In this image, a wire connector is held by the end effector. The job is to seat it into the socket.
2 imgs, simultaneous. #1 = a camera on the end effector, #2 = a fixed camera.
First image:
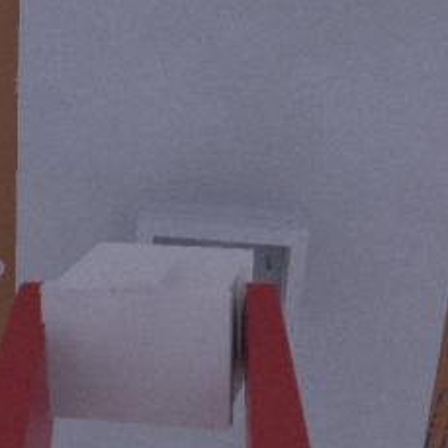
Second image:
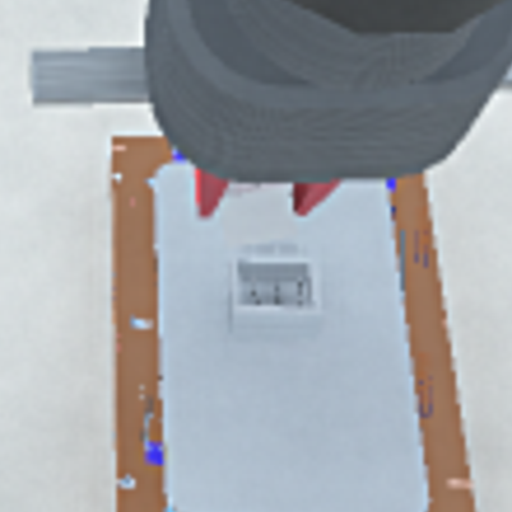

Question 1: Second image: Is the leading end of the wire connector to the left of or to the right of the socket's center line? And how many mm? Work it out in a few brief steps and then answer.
Leading end at (258, 222), socket at (275, 284)
Gap along the axis ≈ 18.9 mm
Pushed straight in, it lands at (253, 269)
Its miss has a component of 23.6 px left
Scale that way ≈ 3.79 px/mm
Offset = 23.6 / 3.79 = 6.2 mm
Answer: left, 6.2 mm

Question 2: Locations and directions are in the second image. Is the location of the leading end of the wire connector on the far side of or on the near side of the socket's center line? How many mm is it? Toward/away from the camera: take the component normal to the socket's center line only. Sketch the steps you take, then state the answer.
The second image: leading end at (258, 222), socket at (275, 284)
The first image: leading end at (177, 302), socket at (218, 291)
Let g be the gap along the axis, d the offset away from the second image's camera, and s the offset to the right in the second image
s ≈ -6.2 mm
In the second image it looks 15.2 mm out along the axis: 0.65 g + 0.76 d + 0.01 s = 15.2
In the first image it looks 1.1 mm out along the axis: 0.32 g - 0.91 d + 0.24 s = 1.1
Solving: g = 19.0 mm, d = 3.8 mm
Answer: far side, 3.8 mm

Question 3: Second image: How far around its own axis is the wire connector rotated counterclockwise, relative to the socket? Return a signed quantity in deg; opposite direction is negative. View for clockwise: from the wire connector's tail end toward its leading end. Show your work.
Across its leading end, its midline runs from (223, 228) to (294, 216)
Matched to the socket, that would run from (223, 225) to (294, 218)
So it's rolled about 5° counterclockwise
Answer: 5

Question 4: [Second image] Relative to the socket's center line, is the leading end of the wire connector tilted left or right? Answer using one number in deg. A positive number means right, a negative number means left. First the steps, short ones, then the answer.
Leading end at (258, 222)
10 mm back along its center line: (254, 196)
If it were straight, that would be at (261, 196)
The difference has a component of 7.7 px left
At about 3.88 px/mm, that's 7.7 / 3.88 = 2.0 mm
Its tail end leans asin(2.0 / 10) = 12° that way, so its leading end points right
Answer: 12
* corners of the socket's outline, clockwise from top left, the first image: (153, 235), (291, 246), (280, 345), (147, 335)
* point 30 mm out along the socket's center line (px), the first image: (220, 376)
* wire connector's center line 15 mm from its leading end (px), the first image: (146, 343)
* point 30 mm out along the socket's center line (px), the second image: (284, 207)
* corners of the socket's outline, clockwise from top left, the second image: (237, 261), (309, 263), (313, 307), (240, 305)
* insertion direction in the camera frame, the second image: [0.01, 0.78, 0.63]
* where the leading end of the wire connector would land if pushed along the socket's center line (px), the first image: (180, 256)

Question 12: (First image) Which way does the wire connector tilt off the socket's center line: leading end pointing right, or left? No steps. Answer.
right
